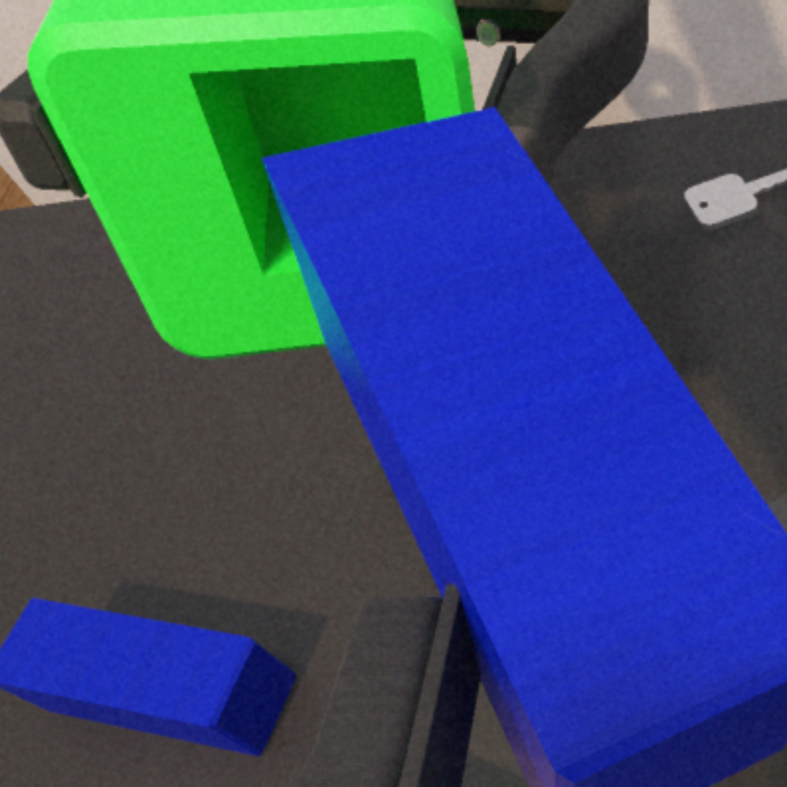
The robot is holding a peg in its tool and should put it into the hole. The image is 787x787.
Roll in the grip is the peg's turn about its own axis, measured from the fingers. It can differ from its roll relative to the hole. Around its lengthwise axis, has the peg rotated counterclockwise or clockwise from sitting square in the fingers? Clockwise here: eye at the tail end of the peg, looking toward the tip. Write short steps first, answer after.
Across its tip, its midline runs from (303, 252) to (491, 204)
Square in the fingers, that would run from (305, 258) to (490, 197)
So it's rolled about 5° clockwise
Answer: clockwise
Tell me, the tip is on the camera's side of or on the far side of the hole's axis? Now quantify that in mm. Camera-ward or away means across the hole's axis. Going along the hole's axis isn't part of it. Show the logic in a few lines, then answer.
Tip at (400, 227), hole at (333, 174)
Gap along the axis ≈ 16.0 mm
Pushed straight in, it lands at (394, 167)
Its miss has a component of 11.9 px towards the camera
Scale that way ≈ 7.27 px/mm
Offset = 11.9 / 7.27 = 1.6 mm
Answer: camera's side, 1.6 mm
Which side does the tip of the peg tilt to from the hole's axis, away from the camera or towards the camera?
towards
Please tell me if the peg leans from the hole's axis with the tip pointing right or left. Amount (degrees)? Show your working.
Tip at (400, 227)
50 mm back along its center line: (565, 525)
If it were straight, that would be at (430, 506)
The difference has a component of 140.5 px right
At about 10.17 px/mm, that's 140.5 / 10.17 = 13.8 mm
Its tail end leans asin(13.8 / 50) = 16° that way, so its tip points left
Answer: left, 16 degrees
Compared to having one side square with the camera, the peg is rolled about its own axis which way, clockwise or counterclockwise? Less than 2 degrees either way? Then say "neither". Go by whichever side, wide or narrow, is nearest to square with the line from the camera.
clockwise
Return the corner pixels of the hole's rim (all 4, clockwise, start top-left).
(188, 72), (415, 58), (450, 255), (262, 275)
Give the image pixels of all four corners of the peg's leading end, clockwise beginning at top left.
(272, 159), (483, 112), (498, 279), (328, 327)
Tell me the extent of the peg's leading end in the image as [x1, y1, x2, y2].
[272, 112, 498, 327]
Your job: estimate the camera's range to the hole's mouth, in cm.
13.8 cm
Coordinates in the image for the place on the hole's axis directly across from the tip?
(334, 235)
